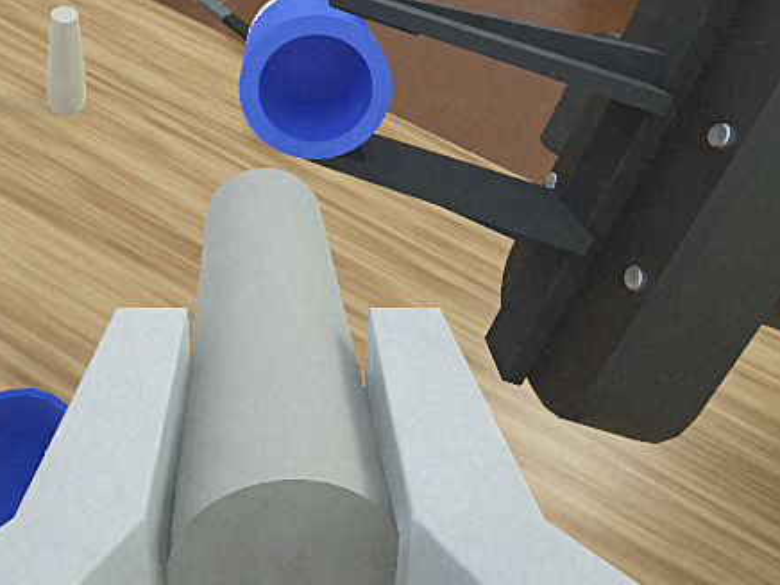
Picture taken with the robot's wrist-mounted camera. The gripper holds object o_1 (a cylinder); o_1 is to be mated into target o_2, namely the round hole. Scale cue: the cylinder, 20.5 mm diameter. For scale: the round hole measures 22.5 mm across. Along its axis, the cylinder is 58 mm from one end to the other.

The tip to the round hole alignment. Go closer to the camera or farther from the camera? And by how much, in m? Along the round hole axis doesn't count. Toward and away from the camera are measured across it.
0.0183 m closer
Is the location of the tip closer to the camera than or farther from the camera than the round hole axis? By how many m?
0.0183 m farther
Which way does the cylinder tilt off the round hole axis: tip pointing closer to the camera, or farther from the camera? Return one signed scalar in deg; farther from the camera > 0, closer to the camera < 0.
1.5
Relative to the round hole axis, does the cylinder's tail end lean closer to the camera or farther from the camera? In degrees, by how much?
1.5° closer
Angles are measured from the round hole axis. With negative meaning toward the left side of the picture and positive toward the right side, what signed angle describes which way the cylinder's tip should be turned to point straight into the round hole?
+3.3°
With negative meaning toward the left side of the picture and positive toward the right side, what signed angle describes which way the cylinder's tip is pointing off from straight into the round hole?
-3.3°
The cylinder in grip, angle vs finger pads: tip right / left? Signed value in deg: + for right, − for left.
-3.2
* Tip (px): (263, 220)
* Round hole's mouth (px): (315, 89)
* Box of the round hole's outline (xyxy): [258, 34, 372, 142]
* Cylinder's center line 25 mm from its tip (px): (269, 314)
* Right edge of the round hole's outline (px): (372, 87)
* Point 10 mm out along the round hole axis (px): (318, 109)
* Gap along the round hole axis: 0.0163 m
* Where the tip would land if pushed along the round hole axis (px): (265, 176)
